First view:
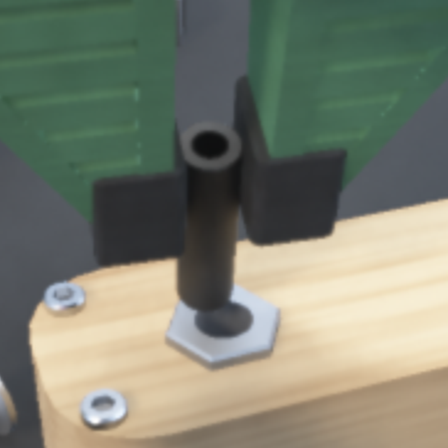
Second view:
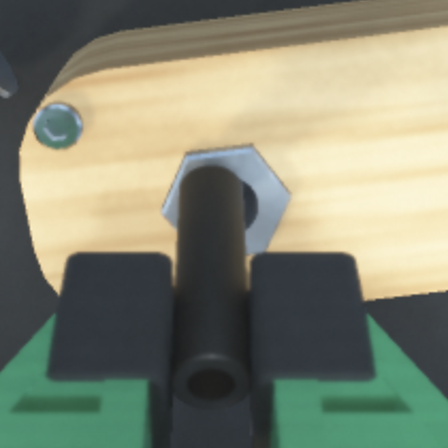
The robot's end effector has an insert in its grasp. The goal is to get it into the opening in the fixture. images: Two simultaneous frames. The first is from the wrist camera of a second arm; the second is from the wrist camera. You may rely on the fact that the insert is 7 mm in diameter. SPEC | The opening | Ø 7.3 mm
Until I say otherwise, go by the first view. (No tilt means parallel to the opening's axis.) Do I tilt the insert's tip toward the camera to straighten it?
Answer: Yes.

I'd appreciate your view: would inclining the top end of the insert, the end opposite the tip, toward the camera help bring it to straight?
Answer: No

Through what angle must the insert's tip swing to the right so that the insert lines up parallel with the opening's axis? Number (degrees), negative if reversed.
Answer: 2

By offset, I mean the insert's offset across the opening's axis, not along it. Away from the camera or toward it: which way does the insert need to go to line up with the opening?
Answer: toward

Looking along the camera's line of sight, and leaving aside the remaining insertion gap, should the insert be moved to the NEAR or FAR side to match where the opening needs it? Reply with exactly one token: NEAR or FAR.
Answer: NEAR
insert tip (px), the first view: [204, 288]
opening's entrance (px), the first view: [223, 319]
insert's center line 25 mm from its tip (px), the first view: [209, 154]
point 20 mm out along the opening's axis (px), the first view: [222, 182]
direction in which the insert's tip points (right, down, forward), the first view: [-0.06, 0.60, 0.79]
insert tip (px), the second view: [211, 190]
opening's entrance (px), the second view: [226, 206]
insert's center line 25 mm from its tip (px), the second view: [211, 370]
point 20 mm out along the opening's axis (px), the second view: [233, 288]
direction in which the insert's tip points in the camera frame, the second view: [0.00, -0.57, 0.82]
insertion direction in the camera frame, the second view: [-0.02, -0.30, 0.96]
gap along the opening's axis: 2.8 mm
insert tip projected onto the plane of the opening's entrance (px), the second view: [210, 182]
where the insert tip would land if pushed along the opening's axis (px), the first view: [205, 305]

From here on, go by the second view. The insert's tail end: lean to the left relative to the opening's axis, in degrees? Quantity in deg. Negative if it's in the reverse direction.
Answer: 2

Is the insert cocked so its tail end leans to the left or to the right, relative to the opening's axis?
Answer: left

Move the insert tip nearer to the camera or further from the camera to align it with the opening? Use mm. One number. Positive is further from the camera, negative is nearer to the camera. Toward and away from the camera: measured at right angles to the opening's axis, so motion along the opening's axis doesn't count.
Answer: 3.1

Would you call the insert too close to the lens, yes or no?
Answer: Yes
